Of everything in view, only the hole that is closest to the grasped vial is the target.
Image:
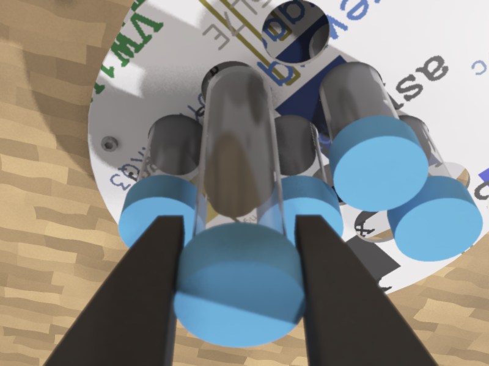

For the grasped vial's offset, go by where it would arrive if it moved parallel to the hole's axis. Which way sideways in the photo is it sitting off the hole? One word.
right

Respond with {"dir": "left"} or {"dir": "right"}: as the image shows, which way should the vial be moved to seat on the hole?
{"dir": "left"}

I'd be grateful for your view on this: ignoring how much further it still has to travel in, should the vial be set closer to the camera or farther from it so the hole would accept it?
farther
